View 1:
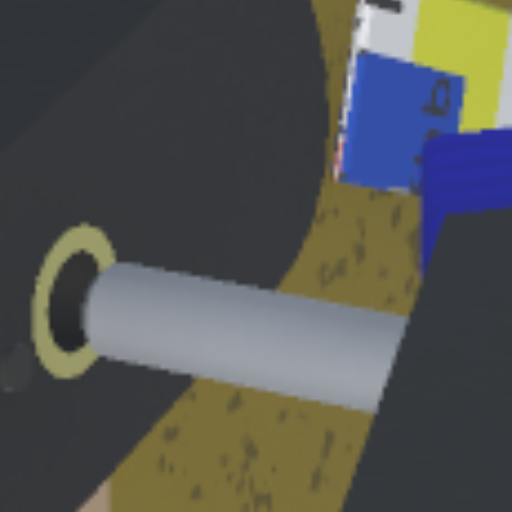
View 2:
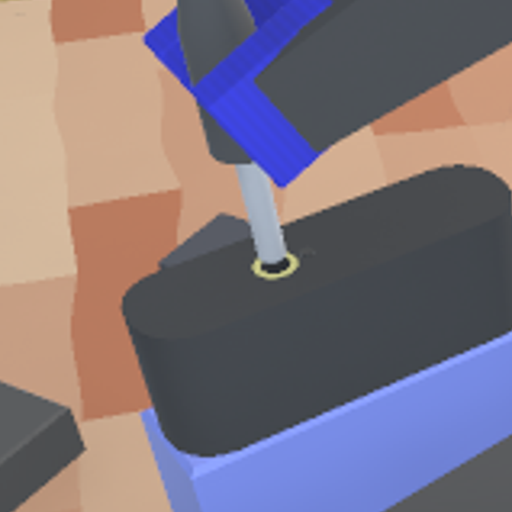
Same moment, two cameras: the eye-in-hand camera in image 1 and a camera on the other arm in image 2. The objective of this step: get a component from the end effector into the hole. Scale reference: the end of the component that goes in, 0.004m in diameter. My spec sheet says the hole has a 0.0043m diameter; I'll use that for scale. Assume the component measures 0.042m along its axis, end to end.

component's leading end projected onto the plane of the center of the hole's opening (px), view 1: (76, 302)
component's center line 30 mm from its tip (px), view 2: (225, 64)
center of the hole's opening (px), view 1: (75, 301)
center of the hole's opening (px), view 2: (275, 265)
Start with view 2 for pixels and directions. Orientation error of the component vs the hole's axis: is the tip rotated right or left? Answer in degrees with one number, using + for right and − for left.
1
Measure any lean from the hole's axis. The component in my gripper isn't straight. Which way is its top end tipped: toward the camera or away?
Away from the camera.
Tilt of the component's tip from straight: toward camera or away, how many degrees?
Toward, 2°
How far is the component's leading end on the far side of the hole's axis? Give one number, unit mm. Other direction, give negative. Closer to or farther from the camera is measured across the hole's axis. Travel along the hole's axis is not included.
0
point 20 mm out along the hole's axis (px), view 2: (246, 143)
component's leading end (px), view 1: (99, 306)
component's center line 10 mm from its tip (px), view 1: (309, 348)
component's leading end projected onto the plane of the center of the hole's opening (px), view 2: (274, 265)
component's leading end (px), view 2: (273, 258)
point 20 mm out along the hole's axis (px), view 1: (504, 371)
